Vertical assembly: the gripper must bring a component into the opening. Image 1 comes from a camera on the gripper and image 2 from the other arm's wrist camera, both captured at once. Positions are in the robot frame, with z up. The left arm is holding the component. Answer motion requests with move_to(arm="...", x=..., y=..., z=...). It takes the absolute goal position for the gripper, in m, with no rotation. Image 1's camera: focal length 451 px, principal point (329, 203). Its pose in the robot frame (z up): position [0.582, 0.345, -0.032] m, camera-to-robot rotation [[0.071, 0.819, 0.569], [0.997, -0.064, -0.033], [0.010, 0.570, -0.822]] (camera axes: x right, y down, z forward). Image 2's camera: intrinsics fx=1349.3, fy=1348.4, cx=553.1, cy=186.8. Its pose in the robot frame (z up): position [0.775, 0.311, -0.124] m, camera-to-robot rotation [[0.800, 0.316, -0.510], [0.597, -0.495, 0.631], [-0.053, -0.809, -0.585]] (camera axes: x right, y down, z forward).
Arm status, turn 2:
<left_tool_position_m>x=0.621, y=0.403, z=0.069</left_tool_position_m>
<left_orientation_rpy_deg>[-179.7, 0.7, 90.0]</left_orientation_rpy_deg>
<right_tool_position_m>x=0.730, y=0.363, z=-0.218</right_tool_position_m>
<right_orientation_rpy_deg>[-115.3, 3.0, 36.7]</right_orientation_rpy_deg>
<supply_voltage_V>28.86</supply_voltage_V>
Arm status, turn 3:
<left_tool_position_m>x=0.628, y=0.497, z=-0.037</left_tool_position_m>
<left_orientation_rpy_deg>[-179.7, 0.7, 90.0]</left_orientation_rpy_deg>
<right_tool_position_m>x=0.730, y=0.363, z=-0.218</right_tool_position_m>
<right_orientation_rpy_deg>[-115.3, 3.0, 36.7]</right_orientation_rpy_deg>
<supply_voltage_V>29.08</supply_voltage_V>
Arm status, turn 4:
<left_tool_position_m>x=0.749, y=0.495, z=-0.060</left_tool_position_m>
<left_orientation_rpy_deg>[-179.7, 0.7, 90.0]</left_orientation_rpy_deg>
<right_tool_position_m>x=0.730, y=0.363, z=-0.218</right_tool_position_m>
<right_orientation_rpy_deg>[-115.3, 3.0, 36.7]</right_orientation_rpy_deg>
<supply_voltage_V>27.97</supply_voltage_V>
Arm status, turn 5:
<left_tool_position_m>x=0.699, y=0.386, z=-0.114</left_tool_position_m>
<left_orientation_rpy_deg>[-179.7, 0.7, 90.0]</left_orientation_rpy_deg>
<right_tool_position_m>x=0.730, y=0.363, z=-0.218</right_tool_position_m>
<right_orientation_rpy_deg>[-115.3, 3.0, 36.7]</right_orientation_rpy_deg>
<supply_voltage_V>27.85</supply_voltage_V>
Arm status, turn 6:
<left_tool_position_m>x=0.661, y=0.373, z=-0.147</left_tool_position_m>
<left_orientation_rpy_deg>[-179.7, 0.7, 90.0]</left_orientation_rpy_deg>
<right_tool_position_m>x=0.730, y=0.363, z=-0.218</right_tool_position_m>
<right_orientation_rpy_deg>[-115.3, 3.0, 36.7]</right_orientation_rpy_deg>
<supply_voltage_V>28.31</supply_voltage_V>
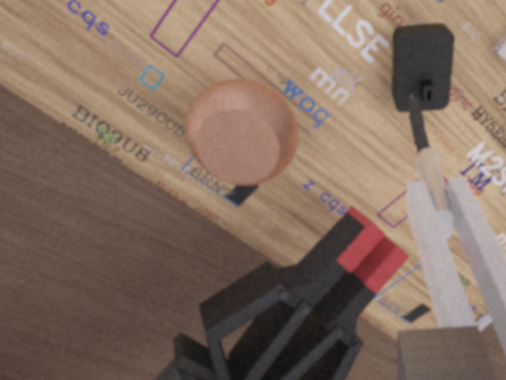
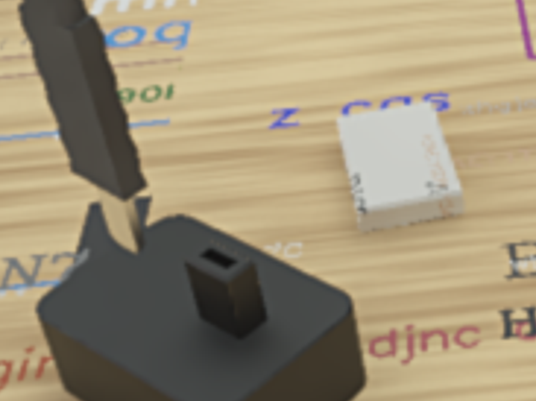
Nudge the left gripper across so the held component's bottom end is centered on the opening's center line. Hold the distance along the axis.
move_to(arm="left", x=0.663, y=0.382, z=-0.147)

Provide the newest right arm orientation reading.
[-115.3, 3.0, 36.7]

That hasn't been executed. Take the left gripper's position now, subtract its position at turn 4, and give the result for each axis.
x=-0.088, y=-0.122, z=-0.087
